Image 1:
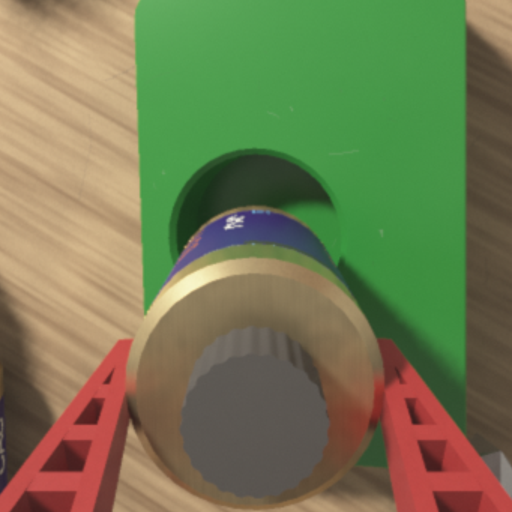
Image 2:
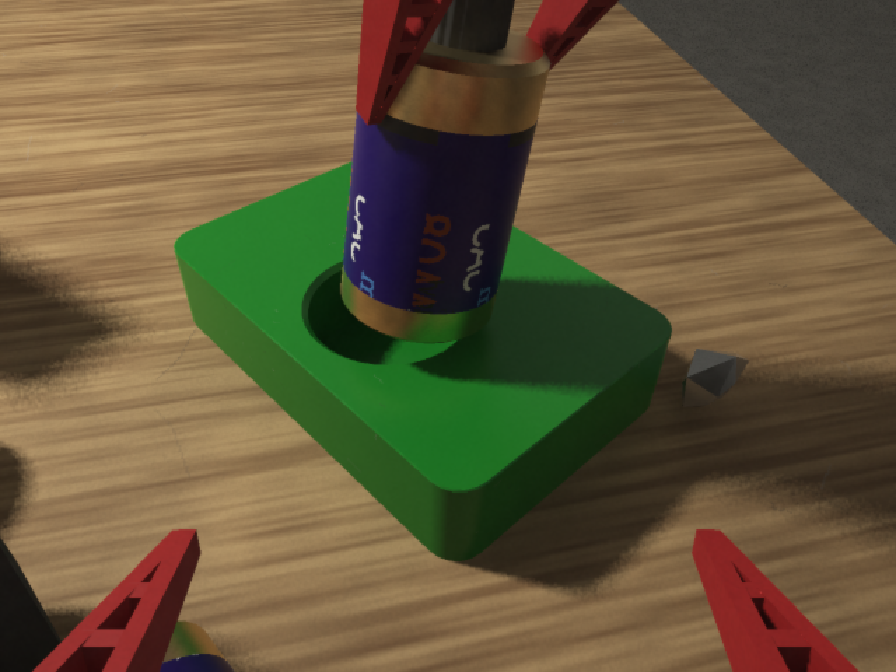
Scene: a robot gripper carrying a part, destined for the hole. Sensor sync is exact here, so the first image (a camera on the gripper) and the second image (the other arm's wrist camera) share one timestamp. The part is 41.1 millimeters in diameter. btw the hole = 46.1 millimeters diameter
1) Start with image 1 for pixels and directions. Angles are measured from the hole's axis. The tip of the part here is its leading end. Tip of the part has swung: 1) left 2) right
1
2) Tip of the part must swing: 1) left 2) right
2
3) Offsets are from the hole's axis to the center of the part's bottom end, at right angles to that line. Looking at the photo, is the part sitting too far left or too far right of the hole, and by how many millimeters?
Too far right, 1.1 mm
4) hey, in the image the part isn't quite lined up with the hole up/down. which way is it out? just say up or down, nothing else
down
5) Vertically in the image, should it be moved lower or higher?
Higher
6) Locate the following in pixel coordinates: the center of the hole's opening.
(255, 239)
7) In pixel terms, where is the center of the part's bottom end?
(255, 282)
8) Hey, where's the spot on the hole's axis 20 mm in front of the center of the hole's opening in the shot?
(240, 253)
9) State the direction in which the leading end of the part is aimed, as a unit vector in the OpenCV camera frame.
[0.00, -0.07, 1.00]
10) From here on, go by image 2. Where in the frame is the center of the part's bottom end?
(416, 301)
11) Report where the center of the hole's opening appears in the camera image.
(389, 303)
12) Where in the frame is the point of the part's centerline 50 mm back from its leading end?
(445, 123)
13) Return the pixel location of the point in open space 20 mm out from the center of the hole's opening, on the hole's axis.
(387, 245)
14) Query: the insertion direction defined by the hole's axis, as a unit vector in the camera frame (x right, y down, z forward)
[-0.02, 0.73, 0.68]
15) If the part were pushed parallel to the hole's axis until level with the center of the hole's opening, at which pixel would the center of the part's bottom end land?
(416, 320)
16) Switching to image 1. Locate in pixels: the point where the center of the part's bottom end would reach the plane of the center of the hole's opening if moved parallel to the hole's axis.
(259, 277)
